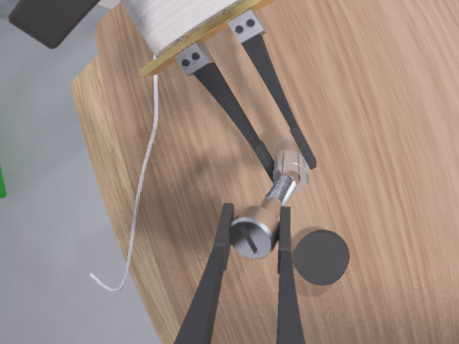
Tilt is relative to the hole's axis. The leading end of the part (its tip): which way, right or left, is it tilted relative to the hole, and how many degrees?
Right, 16°

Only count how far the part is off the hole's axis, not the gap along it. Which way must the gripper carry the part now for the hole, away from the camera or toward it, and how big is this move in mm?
Away from the camera, 4.7 mm.

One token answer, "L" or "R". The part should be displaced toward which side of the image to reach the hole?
R

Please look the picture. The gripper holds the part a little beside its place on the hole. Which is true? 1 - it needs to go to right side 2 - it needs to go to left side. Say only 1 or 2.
1

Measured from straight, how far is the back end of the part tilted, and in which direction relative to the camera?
3°, toward the camera
